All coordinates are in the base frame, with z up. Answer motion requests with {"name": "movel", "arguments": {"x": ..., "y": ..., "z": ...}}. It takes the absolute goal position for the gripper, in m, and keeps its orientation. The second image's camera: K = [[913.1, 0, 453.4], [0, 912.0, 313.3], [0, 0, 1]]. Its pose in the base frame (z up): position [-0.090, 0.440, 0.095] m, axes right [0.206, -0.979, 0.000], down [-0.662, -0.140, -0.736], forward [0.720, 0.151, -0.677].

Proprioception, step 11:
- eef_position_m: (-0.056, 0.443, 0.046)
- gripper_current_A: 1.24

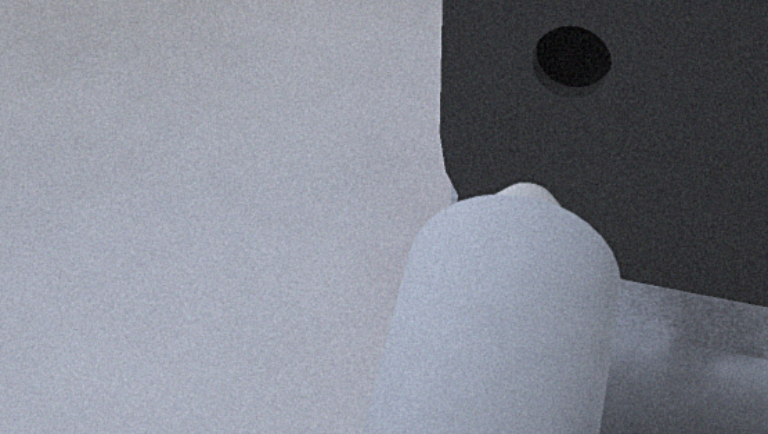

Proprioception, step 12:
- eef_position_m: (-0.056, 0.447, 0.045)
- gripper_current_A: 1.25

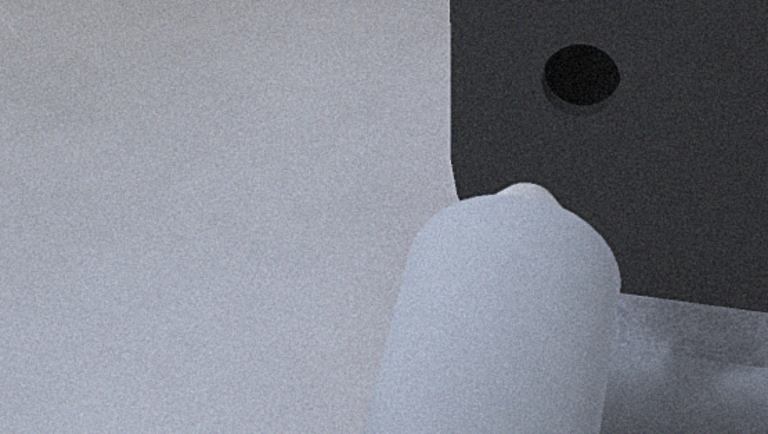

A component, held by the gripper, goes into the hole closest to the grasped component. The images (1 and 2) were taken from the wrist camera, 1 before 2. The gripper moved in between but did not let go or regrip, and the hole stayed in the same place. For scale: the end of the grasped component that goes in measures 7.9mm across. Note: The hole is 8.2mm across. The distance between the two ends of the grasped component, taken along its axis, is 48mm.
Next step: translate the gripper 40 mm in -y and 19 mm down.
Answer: {"name": "movel", "arguments": {"x": -0.056, "y": 0.407, "z": 0.026}}
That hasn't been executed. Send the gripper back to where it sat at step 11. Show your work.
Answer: Now at (-0.056, 0.447, 0.045)
Move by (0.000, -0.004, 0.001)
x: -0.056 + 0.000 = -0.056
y: 0.447 - 0.004 = 0.443
z: 0.045 + 0.001 = 0.046
Answer: {"name": "movel", "arguments": {"x": -0.056, "y": 0.443, "z": 0.046}}
